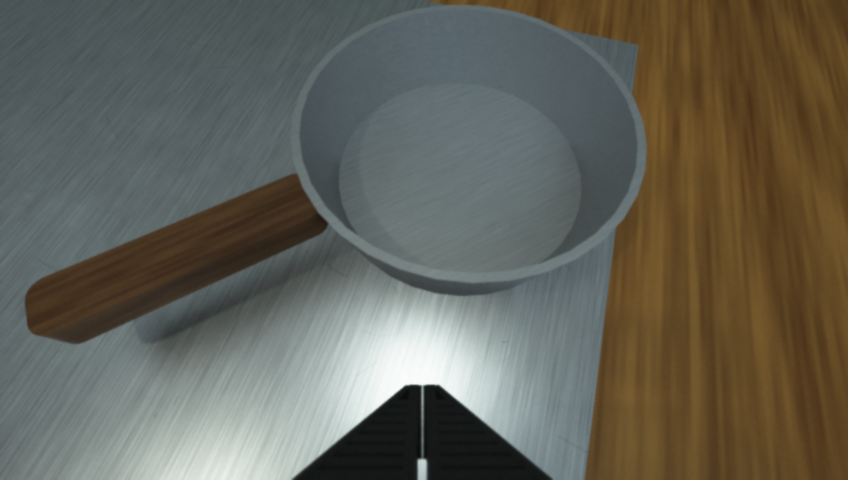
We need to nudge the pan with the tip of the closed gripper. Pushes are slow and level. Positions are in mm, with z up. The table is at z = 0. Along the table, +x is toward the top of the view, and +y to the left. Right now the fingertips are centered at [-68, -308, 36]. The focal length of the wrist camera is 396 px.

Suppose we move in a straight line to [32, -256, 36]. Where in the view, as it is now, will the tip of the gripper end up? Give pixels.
[297, 140]

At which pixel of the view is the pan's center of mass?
[448, 164]

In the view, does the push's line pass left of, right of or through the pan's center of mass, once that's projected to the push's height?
Left of it

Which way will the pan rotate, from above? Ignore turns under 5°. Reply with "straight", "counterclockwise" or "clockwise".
clockwise

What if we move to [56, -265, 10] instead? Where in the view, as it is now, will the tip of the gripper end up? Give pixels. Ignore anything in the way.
[336, 136]

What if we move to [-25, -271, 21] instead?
[327, 282]
